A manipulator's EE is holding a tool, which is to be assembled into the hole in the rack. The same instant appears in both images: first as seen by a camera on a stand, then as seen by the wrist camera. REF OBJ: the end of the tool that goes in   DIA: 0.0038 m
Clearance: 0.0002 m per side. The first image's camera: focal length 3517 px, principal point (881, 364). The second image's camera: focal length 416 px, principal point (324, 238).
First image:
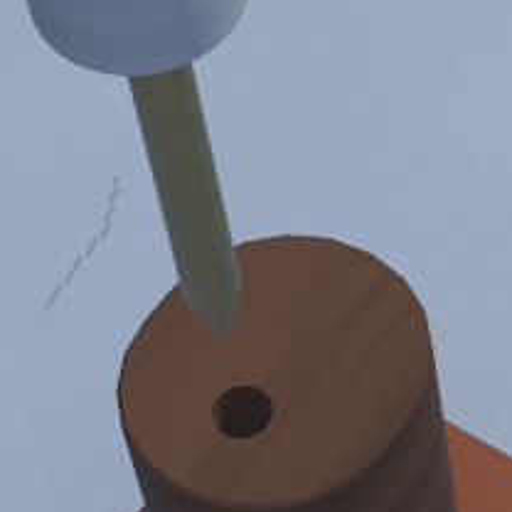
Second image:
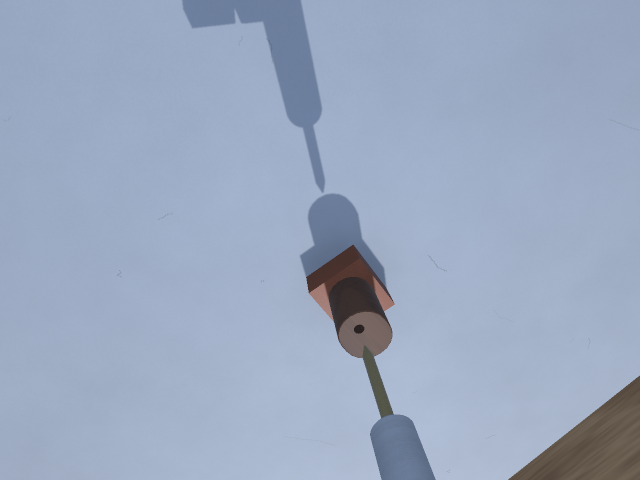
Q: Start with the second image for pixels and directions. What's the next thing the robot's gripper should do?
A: It's lined up and straight, so guide it straight in.
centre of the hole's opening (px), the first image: (242, 412)
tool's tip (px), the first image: (223, 334)
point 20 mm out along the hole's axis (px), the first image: (203, 252)
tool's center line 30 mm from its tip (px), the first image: (158, 66)
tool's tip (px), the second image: (364, 345)
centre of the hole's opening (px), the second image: (359, 329)
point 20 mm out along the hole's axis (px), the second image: (370, 364)
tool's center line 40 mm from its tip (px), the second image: (394, 438)
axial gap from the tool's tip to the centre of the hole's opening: 10 mm
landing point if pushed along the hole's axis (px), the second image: (358, 329)
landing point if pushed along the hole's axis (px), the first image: (242, 412)
